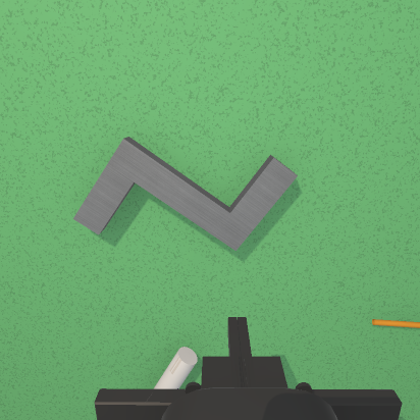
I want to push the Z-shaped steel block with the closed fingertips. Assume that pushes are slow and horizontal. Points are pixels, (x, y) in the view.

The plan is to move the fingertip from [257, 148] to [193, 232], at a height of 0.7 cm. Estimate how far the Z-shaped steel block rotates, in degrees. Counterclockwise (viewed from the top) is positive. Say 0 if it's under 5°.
-27
